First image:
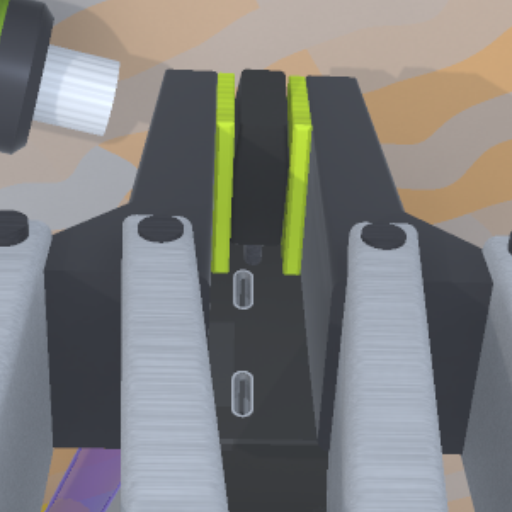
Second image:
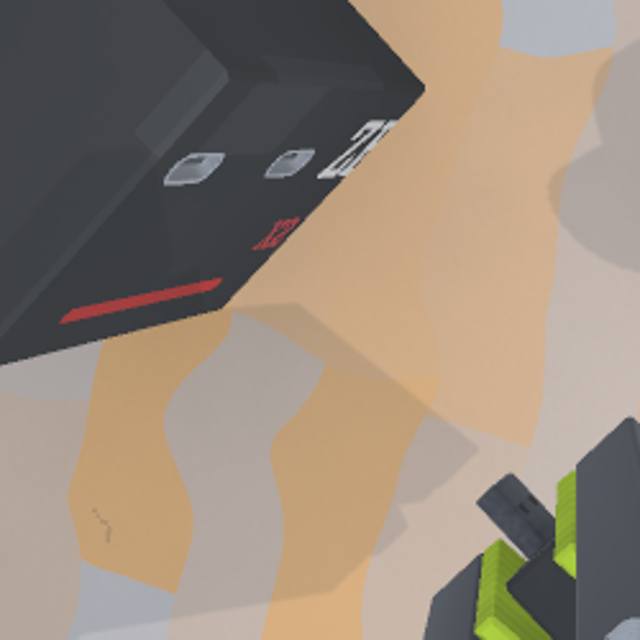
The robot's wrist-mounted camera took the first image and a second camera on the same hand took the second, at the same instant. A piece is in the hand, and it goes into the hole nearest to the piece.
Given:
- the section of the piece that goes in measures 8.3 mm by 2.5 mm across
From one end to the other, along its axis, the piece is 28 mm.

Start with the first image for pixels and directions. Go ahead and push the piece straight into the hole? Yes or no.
Yes. It's lined up and straight, so push it straight in.

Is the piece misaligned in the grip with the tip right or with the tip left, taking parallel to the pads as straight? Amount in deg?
0 degrees

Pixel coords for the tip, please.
(252, 244)

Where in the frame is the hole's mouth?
(242, 393)

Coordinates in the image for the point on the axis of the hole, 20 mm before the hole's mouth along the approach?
(247, 319)

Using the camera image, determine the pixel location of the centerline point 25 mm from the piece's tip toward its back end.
(262, 116)

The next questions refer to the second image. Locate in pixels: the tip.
(493, 486)

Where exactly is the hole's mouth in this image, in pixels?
(194, 168)

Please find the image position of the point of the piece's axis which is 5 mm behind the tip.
(531, 527)

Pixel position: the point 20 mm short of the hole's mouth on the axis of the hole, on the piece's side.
(356, 342)

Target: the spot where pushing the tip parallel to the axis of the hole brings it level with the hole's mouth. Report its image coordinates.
(195, 167)

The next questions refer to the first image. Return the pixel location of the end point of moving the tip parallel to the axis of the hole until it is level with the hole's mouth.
(242, 393)
